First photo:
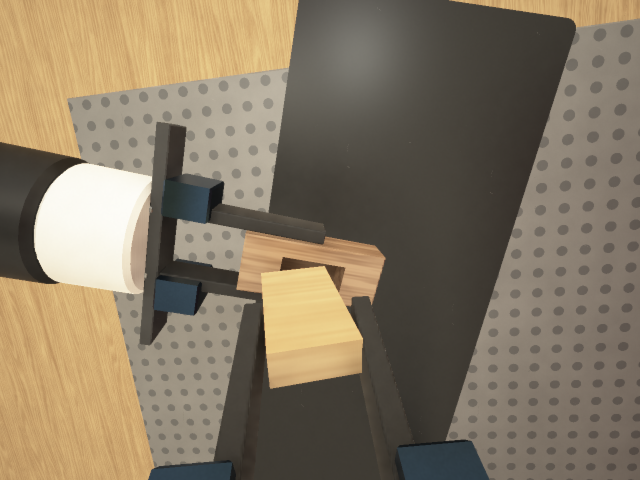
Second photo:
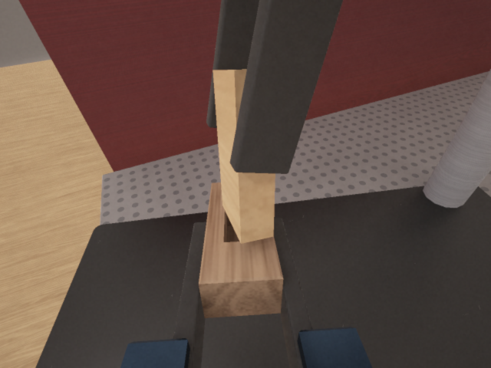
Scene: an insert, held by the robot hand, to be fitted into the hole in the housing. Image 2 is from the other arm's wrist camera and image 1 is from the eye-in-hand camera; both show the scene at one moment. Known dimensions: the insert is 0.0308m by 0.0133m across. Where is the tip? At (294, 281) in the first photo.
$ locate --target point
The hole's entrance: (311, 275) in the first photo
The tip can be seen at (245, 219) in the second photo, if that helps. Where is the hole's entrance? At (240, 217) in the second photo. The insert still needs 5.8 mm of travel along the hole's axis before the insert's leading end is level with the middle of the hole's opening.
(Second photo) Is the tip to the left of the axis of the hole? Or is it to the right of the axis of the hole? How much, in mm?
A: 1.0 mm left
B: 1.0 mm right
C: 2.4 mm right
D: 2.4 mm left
C
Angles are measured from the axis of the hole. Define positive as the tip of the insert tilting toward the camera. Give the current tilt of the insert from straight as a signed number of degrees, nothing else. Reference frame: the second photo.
5
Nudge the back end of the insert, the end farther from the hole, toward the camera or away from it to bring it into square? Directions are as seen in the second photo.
Toward the camera
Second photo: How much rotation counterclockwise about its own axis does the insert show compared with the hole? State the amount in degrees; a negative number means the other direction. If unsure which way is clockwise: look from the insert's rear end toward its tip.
15
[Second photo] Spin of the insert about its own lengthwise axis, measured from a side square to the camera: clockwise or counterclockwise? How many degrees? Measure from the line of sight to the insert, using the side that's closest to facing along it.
Counterclockwise, 17°
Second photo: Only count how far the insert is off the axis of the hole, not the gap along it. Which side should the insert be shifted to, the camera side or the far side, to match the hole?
The far side, 8.8 mm.
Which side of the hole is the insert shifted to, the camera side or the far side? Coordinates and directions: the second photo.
The camera side, 8.8 mm.
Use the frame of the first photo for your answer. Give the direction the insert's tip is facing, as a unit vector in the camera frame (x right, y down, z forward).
[-0.20, -0.32, 0.93]
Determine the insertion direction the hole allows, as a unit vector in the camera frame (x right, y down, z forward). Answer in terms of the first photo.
[-0.11, -0.30, 0.95]
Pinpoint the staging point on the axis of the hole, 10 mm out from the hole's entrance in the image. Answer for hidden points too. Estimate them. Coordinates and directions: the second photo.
(239, 200)
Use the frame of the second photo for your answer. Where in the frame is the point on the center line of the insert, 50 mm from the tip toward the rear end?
(242, 99)
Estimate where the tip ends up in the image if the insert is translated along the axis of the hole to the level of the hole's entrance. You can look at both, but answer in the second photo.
(245, 229)
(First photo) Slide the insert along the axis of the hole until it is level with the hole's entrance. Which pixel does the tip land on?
(293, 277)
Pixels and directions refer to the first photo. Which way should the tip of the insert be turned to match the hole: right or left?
Right
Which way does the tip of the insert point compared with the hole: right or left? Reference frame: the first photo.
Left
